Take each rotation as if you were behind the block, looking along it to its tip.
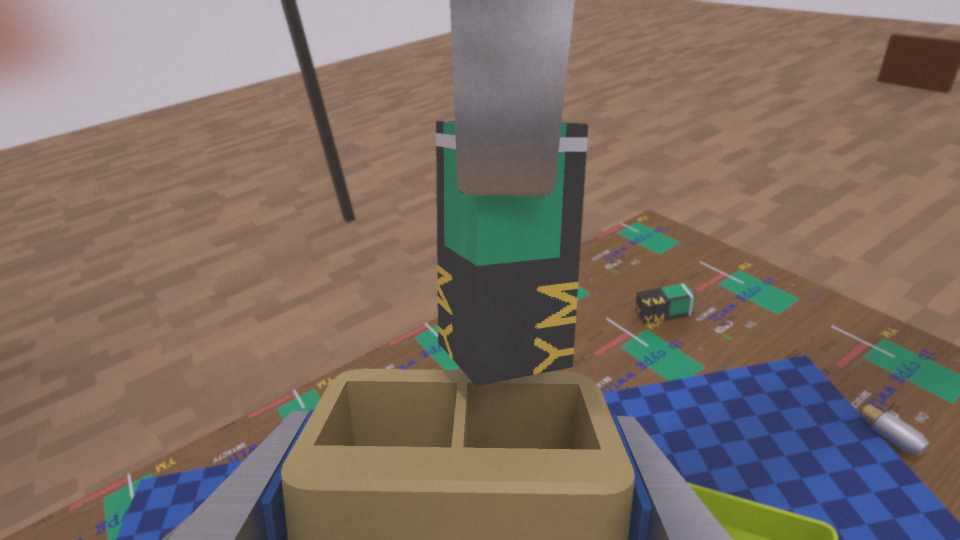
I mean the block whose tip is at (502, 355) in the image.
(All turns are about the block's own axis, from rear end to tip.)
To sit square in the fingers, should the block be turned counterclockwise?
no
